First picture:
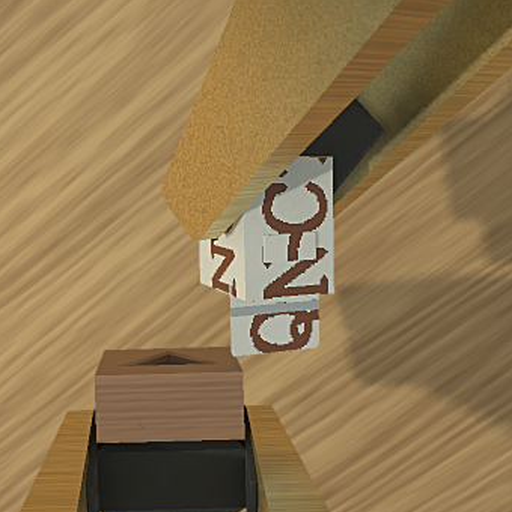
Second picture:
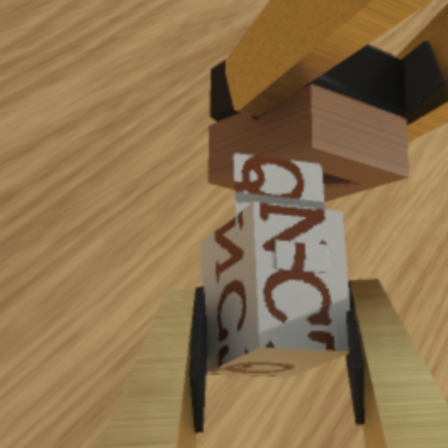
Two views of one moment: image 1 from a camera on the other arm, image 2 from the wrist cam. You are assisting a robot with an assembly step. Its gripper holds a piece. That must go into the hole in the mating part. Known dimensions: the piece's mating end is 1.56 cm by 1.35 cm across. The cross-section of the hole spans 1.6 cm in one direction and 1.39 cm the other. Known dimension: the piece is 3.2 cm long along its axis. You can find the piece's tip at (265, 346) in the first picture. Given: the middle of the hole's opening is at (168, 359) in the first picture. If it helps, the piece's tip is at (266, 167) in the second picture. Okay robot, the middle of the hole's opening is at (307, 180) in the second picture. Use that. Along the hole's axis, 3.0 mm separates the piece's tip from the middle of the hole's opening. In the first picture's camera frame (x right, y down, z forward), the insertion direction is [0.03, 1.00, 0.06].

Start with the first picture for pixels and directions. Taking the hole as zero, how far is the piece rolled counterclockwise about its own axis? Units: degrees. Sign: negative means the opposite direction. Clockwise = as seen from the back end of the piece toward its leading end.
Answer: 17
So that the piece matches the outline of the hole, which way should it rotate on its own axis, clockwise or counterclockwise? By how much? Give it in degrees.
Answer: Clockwise, 17 deg
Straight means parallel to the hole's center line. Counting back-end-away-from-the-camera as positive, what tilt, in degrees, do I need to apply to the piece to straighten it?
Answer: 4 degrees
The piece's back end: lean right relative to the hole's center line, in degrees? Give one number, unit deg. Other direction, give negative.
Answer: 0
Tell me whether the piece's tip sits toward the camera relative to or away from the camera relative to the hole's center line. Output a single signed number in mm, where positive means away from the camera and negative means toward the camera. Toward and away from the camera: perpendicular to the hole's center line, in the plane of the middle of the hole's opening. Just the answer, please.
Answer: -6.2
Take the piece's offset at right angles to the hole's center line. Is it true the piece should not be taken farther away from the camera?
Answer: No
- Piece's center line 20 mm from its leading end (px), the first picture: (262, 228)
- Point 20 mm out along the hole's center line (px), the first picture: (165, 246)
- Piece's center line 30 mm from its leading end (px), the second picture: (275, 353)
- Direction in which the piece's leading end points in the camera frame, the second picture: [-0.05, -0.91, 0.40]
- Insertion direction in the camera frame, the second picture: [0.00, -0.93, 0.36]
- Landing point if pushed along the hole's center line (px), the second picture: (266, 150)
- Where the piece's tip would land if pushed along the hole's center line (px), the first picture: (265, 364)
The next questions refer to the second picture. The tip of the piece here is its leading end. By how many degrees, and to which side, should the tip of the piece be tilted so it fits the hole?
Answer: 3° to the right
